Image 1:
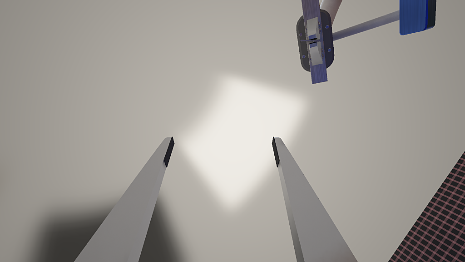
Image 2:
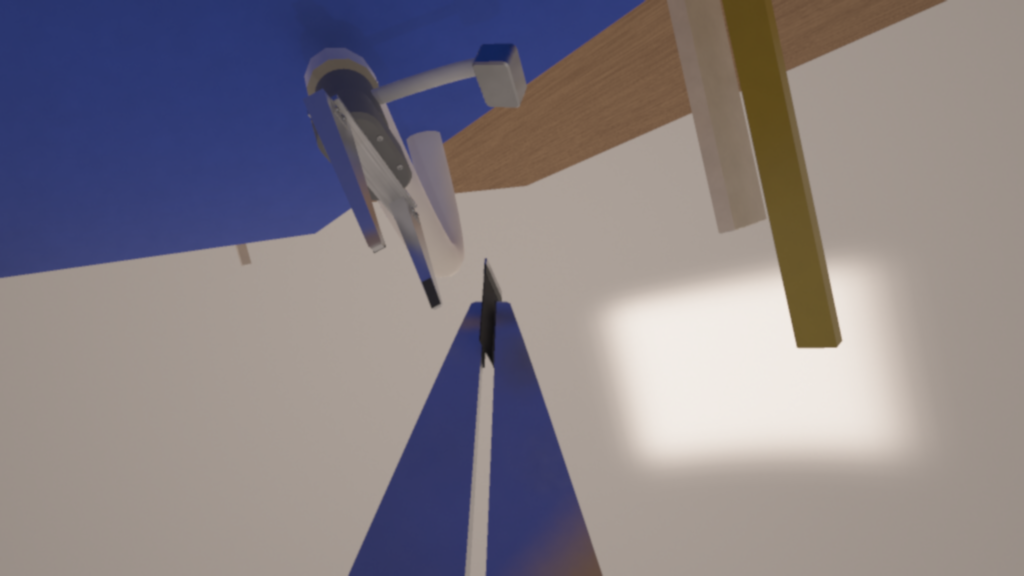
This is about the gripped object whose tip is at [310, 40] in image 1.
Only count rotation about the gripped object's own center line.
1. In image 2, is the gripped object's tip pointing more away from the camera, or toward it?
away
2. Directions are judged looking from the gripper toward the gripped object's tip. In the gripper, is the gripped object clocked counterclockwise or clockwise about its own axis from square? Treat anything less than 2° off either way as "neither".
counterclockwise
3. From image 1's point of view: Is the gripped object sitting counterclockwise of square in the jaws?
no
